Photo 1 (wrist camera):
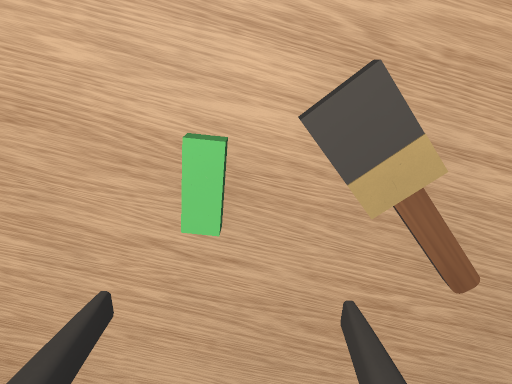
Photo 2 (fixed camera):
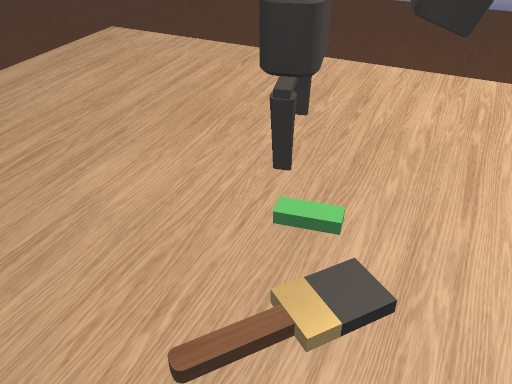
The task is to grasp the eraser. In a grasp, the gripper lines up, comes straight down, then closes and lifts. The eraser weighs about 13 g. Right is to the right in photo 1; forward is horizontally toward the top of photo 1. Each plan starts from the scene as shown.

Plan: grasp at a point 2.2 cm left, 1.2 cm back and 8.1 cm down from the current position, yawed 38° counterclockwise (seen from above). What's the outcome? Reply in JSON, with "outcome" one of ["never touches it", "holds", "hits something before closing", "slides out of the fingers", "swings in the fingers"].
{"outcome": "slides out of the fingers"}

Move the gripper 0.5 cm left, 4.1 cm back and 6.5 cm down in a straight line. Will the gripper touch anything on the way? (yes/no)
no

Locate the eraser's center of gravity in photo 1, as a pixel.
(203, 186)

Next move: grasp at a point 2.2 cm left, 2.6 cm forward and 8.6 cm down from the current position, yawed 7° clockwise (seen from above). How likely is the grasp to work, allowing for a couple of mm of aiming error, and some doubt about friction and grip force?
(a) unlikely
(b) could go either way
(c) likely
c

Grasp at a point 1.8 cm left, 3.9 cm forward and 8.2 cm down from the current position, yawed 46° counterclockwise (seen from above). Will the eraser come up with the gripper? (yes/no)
no

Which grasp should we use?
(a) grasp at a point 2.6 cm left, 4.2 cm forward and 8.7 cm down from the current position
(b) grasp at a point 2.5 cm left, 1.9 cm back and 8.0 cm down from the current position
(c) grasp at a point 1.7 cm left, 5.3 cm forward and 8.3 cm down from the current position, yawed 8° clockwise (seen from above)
(a)
